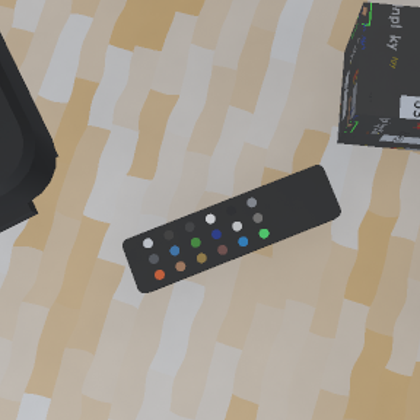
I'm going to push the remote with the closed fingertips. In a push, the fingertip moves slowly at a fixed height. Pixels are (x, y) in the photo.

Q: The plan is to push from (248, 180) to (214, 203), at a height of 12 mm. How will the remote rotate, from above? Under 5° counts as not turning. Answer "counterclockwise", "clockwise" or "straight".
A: straight
